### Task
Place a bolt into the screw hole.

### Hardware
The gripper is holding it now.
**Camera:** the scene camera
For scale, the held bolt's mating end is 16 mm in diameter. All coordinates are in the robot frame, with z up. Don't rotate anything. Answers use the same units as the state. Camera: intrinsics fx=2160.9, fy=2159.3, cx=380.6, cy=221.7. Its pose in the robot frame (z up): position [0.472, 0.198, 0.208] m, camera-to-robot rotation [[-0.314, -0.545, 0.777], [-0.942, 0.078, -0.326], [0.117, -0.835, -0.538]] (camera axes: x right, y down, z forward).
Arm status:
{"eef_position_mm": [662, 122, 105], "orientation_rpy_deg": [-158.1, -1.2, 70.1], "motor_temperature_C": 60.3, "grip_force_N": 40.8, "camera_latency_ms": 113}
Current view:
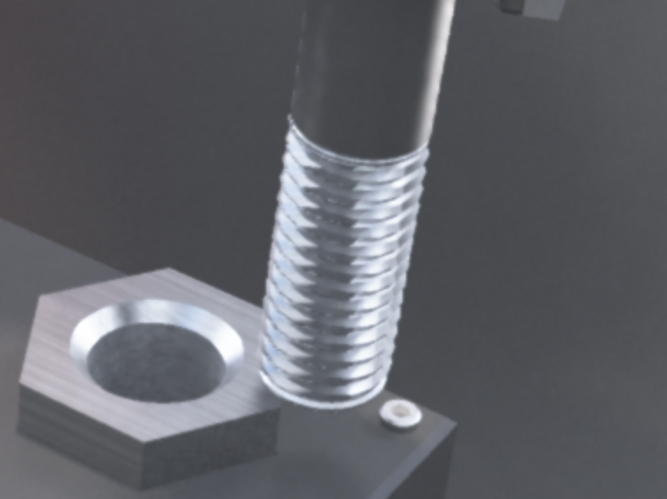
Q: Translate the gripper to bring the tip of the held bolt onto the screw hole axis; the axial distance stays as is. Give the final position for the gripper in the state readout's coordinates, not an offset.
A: [672, 139, 105]
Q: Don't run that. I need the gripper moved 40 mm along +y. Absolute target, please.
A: [662, 162, 105]
